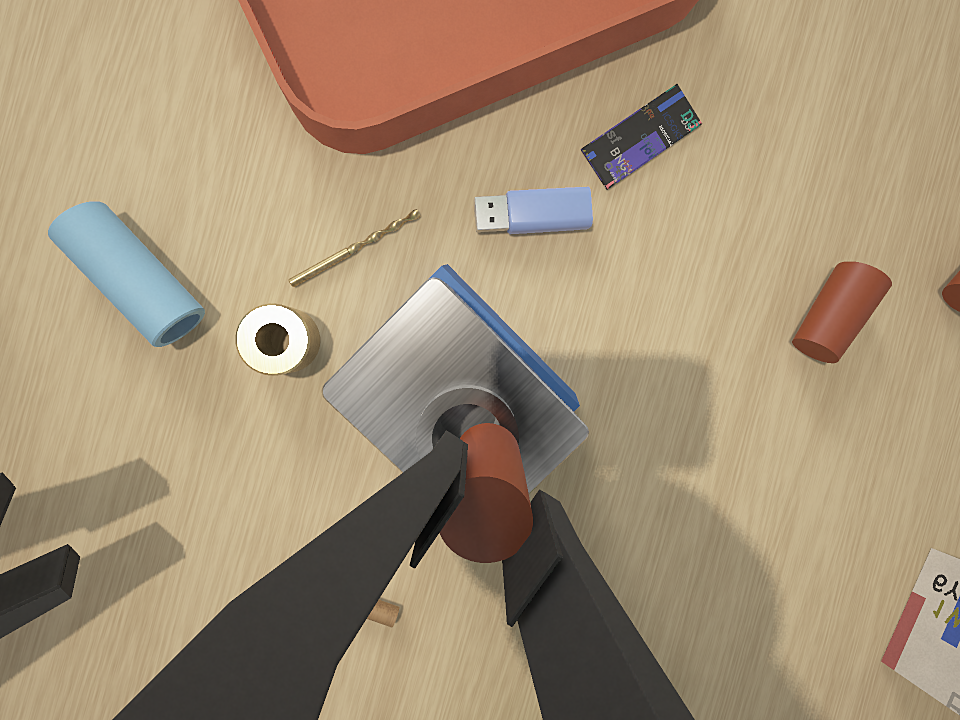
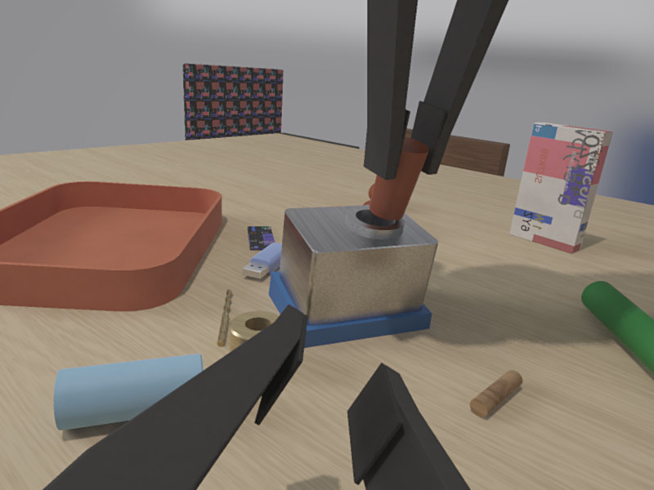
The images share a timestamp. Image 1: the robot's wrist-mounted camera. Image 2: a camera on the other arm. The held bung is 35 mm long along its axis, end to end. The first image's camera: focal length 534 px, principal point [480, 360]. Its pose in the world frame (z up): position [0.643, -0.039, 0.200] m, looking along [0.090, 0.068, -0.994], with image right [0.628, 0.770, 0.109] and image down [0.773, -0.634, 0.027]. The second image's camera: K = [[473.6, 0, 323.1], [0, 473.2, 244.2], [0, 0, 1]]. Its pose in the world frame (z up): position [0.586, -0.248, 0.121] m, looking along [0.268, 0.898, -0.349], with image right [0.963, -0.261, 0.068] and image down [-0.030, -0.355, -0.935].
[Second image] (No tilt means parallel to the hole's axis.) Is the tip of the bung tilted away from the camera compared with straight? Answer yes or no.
yes
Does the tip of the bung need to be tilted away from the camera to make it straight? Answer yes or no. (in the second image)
no
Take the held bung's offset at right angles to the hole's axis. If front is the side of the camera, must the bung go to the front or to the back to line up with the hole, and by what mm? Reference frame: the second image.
To the front, 4.5 mm.
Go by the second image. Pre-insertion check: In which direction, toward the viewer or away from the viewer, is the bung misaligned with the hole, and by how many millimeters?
Away from the viewer, 4.5 mm
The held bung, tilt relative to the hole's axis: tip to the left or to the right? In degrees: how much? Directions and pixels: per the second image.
Left, 6°
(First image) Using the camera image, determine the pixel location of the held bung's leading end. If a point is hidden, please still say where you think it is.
[487, 453]
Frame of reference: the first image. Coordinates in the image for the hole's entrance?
[467, 438]
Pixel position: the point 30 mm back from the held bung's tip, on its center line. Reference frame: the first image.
[485, 509]
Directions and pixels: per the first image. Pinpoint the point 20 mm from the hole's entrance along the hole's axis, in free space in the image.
[467, 461]
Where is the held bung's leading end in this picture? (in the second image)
[386, 211]
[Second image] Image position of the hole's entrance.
[375, 217]
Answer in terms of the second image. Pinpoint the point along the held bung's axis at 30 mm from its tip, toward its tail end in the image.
[404, 153]
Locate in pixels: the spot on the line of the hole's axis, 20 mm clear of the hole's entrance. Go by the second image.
[382, 178]
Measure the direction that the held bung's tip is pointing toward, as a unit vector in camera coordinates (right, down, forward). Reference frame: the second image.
[-0.20, 0.82, 0.53]
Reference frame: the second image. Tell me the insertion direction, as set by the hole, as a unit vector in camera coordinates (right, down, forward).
[-0.11, 0.88, 0.45]
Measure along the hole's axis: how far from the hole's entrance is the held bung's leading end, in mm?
2.4 mm
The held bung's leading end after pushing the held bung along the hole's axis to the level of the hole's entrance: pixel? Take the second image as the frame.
[385, 215]
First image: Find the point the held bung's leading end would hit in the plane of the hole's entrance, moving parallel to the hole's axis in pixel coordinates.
[487, 450]
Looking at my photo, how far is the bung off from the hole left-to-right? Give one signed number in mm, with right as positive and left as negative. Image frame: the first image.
+5.3 mm
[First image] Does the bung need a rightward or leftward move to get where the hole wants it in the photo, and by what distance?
Leftward, 5.3 mm
